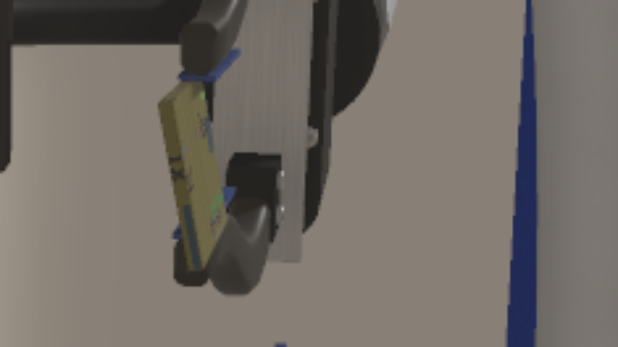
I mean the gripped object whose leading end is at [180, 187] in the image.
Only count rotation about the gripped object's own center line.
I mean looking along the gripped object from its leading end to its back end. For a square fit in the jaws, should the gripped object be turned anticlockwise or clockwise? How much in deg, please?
Clockwise, 12.1°

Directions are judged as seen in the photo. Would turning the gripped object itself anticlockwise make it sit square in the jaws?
No

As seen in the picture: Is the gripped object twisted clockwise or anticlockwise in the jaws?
Anticlockwise

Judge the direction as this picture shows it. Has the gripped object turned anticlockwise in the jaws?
Yes
